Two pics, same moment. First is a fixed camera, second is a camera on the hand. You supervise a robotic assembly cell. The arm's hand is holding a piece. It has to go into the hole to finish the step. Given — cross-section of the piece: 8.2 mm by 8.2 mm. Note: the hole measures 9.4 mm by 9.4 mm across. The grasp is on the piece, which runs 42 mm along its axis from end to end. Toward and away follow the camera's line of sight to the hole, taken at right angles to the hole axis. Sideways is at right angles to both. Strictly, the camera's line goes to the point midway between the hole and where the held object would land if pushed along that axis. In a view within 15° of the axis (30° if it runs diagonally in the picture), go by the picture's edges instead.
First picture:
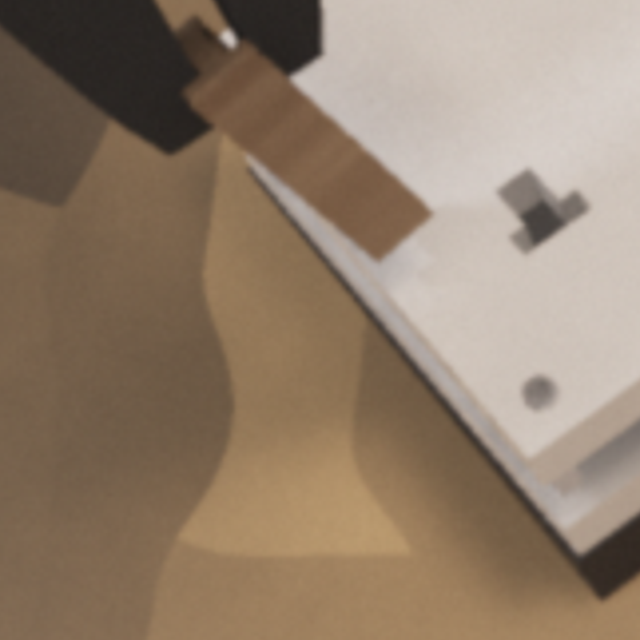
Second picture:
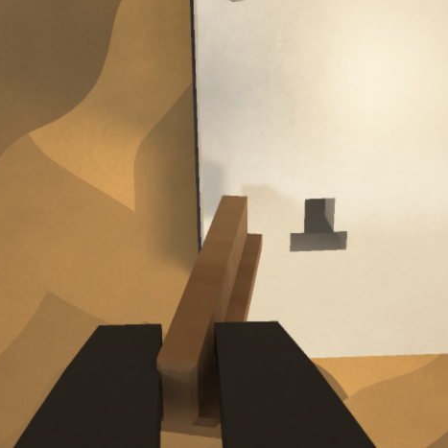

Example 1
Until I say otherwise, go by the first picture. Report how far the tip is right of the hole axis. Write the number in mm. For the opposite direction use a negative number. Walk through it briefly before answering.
Tip at (388, 216), hole at (535, 205)
Gap along the axis ≈ 7.3 mm
Pushed straight in, it lands at (407, 251)
Its miss has a component of 135.5 px left
Scale that way ≈ 9.1 px/mm
Offset = 135.5 / 9.1 = 14.9 mm
Answer: -14.9
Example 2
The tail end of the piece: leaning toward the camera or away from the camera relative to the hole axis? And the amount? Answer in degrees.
Toward, 3 degrees
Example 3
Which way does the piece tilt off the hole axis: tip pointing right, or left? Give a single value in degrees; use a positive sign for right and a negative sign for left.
12
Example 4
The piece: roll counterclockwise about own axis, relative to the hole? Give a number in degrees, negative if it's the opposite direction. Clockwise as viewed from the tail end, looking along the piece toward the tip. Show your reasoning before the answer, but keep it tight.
Across its tip, its midline runs from (364, 238) to (413, 194)
Matched to the hole, that would run from (364, 238) to (412, 194)
So it's rolled about 1° clockwise
Answer: -1
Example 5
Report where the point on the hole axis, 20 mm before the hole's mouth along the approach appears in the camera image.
(489, 105)
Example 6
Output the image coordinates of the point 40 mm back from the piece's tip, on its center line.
(207, 57)
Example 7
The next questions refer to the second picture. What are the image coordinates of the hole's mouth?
(319, 225)
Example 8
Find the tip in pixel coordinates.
(235, 219)
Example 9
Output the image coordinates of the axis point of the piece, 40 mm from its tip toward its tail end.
(180, 390)
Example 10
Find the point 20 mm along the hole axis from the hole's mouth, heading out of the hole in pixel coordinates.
(349, 285)
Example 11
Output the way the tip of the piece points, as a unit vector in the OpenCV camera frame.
[0.22, -0.36, 0.91]
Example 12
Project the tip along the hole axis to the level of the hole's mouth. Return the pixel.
(231, 201)
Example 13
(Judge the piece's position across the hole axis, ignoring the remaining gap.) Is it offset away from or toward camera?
Toward
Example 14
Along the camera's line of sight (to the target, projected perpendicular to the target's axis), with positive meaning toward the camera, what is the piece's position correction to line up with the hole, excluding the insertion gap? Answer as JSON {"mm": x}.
{"mm": -9.1}
